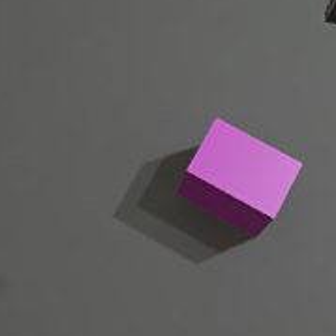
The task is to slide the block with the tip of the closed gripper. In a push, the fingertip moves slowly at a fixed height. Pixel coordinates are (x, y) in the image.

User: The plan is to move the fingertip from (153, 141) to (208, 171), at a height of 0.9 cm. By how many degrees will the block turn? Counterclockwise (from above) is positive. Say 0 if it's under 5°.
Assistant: 0
